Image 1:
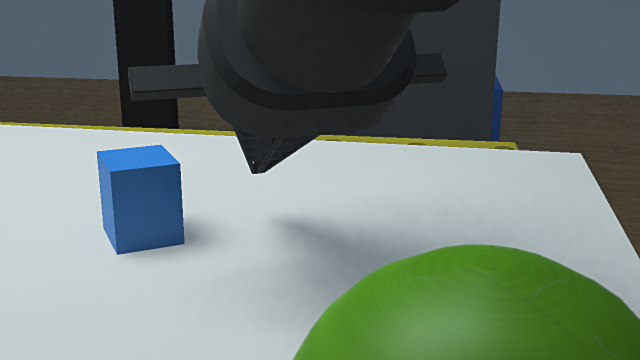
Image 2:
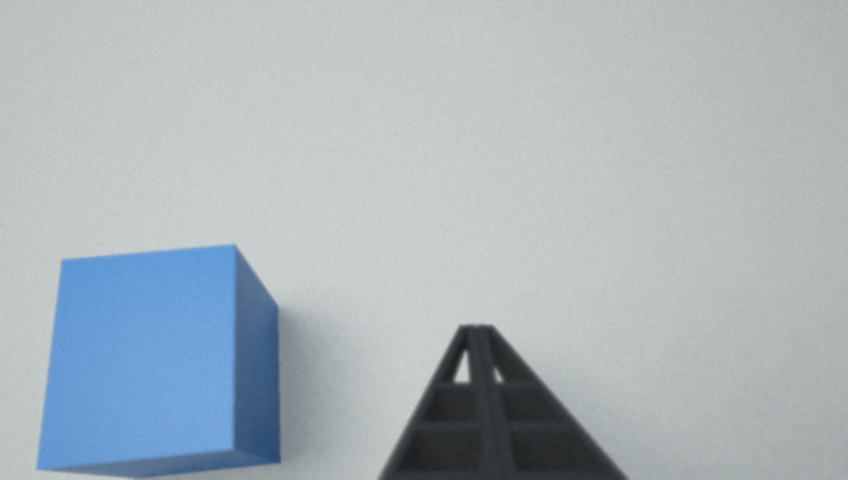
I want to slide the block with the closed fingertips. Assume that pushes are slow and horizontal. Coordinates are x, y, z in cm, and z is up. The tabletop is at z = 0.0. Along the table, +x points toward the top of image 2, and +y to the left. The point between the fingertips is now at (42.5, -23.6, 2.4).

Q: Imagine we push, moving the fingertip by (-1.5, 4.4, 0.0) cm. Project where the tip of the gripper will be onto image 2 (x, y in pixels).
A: (214, 422)

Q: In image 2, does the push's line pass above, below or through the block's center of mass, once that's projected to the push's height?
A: Below it

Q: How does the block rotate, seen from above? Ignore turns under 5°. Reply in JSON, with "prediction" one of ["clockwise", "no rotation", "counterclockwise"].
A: {"prediction": "clockwise"}

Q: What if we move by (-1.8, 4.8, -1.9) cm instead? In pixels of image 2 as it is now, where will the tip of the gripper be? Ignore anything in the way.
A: (219, 452)
